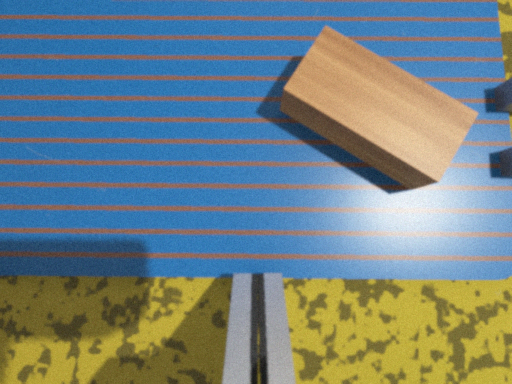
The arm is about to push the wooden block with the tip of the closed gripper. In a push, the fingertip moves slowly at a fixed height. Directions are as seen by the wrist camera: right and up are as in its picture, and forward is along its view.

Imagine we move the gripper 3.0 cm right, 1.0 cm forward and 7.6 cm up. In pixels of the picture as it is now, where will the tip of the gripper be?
[333, 85]

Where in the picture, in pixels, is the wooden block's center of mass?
[370, 111]

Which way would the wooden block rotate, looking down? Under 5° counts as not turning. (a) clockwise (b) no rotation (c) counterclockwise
a
